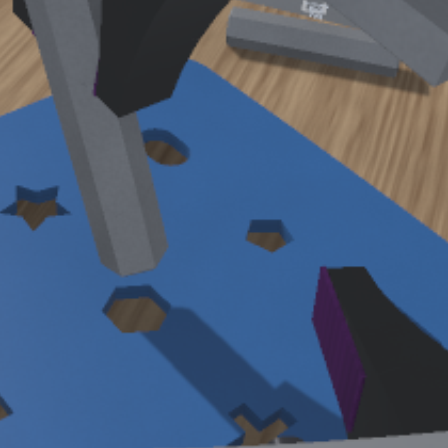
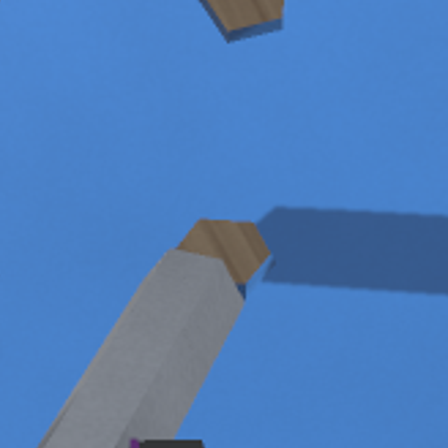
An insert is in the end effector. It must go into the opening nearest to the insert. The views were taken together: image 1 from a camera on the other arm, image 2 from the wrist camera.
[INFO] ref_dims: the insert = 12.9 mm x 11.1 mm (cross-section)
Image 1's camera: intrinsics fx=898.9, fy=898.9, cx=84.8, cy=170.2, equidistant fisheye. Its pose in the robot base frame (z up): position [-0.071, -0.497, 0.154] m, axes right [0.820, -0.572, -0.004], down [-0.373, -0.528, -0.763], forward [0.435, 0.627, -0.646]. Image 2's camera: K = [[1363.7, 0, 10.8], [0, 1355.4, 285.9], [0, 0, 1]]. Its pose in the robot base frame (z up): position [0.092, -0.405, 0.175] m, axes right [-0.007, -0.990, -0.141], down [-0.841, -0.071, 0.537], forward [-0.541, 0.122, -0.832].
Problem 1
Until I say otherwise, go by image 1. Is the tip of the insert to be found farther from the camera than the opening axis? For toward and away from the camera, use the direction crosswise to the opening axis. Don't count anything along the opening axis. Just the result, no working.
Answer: Yes

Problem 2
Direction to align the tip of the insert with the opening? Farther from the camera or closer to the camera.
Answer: Closer

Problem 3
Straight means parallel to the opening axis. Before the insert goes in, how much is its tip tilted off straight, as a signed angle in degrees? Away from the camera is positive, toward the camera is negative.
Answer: -10.1°

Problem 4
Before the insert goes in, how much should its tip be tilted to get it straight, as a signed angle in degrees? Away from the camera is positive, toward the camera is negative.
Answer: +10.1°

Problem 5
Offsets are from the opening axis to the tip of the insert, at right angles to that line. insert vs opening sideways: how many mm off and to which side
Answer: 0.7 mm, left

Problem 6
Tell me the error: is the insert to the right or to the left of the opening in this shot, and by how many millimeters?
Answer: To the left, 0.7 millimeters
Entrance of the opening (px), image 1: (136, 308)
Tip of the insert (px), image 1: (135, 258)
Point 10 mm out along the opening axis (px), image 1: (138, 272)
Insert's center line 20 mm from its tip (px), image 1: (111, 166)
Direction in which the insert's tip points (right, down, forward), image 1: [0.24, 0.85, 0.47]
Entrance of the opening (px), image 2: (222, 259)
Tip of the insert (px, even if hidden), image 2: (195, 287)
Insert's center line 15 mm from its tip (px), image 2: (152, 361)
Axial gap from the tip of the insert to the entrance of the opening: 9.9 mm
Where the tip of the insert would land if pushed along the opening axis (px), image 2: (197, 246)
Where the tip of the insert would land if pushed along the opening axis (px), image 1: (133, 294)

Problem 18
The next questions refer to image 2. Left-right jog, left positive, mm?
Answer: -3.2 mm
